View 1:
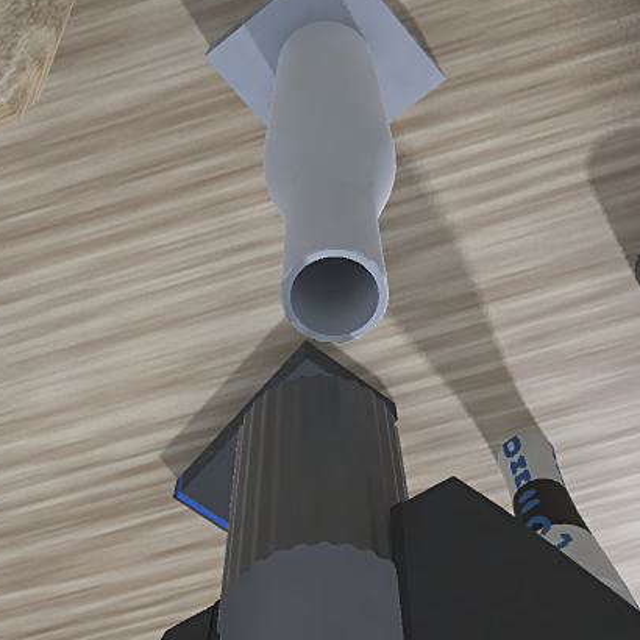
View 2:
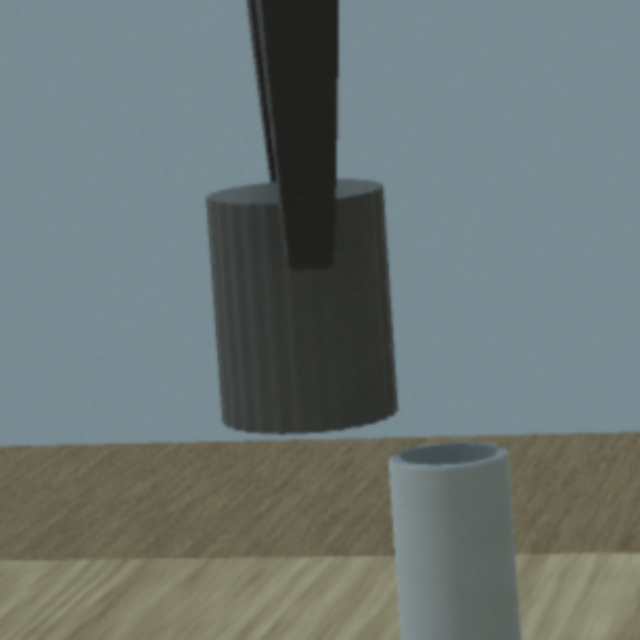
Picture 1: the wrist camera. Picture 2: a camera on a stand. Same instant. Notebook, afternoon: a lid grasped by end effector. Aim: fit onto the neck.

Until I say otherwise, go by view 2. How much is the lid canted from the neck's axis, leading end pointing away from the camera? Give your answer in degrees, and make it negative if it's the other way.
1
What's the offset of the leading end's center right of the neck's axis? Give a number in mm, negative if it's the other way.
-15
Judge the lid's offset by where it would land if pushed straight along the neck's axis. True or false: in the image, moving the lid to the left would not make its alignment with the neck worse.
False
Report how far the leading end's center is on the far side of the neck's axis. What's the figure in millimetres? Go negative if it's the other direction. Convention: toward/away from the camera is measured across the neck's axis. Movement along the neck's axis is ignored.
11
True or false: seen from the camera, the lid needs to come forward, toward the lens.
True
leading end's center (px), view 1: (318, 444)
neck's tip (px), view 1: (334, 296)
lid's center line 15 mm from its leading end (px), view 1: (320, 541)
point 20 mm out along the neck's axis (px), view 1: (338, 404)
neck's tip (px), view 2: (448, 454)
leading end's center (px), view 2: (310, 415)
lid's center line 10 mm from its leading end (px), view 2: (303, 326)
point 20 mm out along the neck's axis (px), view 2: (436, 271)
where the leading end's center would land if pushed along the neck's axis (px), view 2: (312, 443)
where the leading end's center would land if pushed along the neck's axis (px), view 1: (318, 427)
